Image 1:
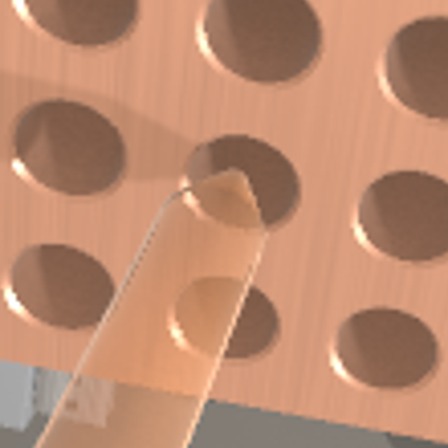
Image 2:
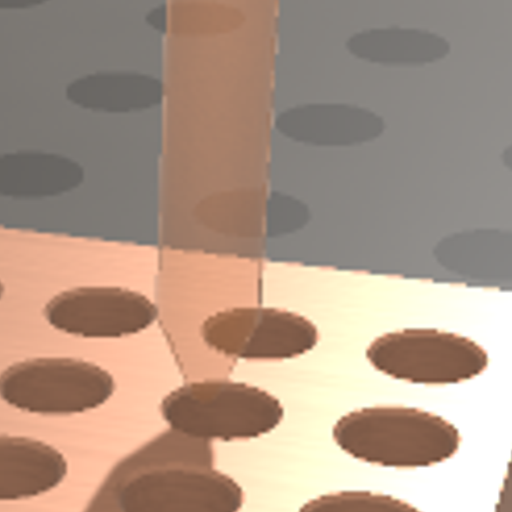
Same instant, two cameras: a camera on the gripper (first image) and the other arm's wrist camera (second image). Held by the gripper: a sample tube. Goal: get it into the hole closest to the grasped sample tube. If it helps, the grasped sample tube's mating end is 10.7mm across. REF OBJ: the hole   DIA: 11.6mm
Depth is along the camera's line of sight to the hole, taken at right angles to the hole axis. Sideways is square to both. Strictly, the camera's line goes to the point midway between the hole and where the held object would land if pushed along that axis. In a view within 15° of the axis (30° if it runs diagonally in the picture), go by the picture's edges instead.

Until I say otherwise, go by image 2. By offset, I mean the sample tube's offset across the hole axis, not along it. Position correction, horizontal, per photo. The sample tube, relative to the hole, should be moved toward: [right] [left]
Right
